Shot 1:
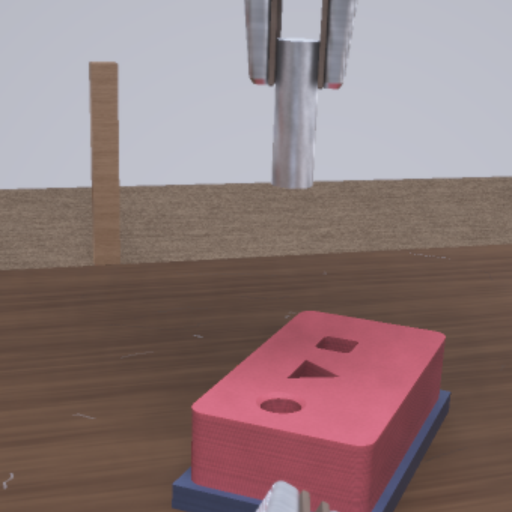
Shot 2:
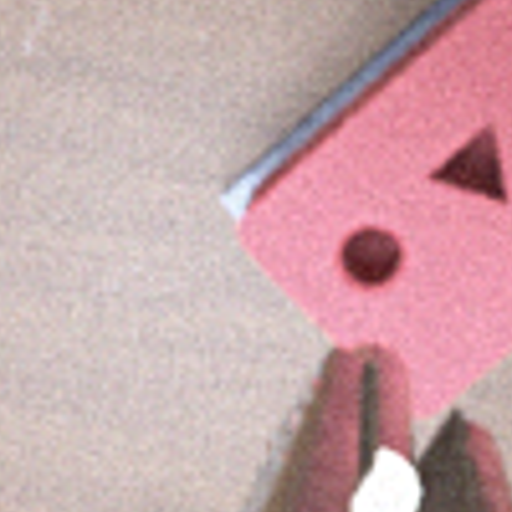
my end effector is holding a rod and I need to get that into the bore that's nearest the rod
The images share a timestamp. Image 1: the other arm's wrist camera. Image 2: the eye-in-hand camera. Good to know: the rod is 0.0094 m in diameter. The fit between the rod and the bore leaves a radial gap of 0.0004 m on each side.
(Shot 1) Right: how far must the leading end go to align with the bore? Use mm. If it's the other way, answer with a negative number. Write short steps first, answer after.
Leading end at [292, 184], bore at [281, 402]
Gap along the axis ≈ 54.3 mm
Pushed straight in, it lands at [281, 401]
Its miss has a component of 0.1 px right
Scale that way ≈ 4.07 px/mm
Offset = 0.1 / 4.07 = 0.0 mm
Answer: 0.0

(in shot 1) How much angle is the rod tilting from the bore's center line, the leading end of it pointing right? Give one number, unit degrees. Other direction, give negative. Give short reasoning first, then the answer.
Leading end at [292, 184]
30 mm back along its center line: [298, 47]
If it were straight, that would be at [298, 47]
The difference has a component of 0.0 px left
At about 4.62 px/mm, that's 0.0 / 4.62 = 0.0 mm
Its tail end leans asin(0.0 / 30) = 0° that way
Answer: 0

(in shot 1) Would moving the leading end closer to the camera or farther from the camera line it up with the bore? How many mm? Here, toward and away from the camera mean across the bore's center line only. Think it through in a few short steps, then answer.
Shot 1: leading end at [292, 184], bore at [281, 402]
Shot 2: leading end at [371, 378], bore at [371, 257]
Let g be the gap along the axis, d the offset away from shot 1's camera, and s the offset to the right in shot 1
s ≈ 0.0 mm
In shot 1 it looks 49.7 mm out along the axis: 0.91 g + 0.42 d = 49.7
In shot 2 it looks 14.9 mm out along the axis: 0.29 g - 0.86 d + 0.43 s = 14.9
Solving: g = 54.2 mm, d = 0.9 mm
Answer: closer, 0.9 mm
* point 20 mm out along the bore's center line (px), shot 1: [284, 326]
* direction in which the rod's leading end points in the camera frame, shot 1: [-0.05, 0.94, 0.35]
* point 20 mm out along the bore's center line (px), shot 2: [370, 296]
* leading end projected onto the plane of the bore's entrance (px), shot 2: [374, 254]
